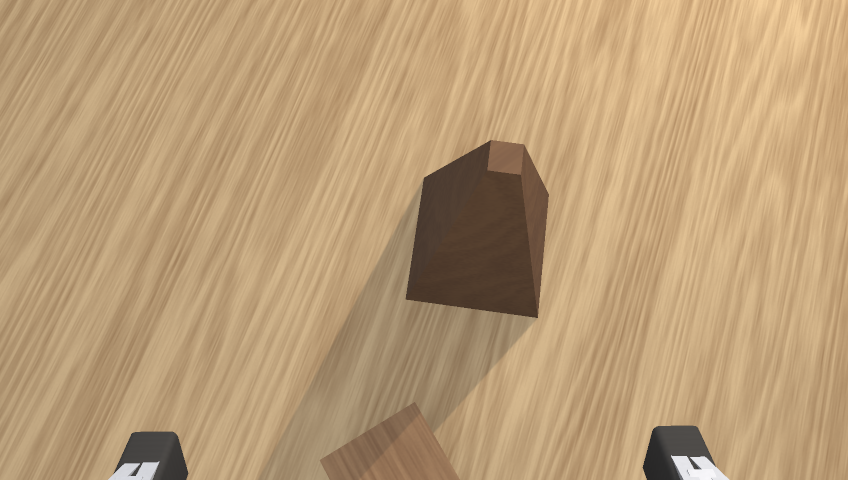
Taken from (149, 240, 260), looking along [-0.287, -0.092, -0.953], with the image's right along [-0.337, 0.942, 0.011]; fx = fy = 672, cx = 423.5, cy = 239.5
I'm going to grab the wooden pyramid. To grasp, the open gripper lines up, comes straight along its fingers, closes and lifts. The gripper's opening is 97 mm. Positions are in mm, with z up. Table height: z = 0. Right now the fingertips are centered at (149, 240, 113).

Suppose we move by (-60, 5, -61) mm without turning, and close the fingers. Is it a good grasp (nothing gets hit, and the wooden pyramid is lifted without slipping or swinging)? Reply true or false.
false
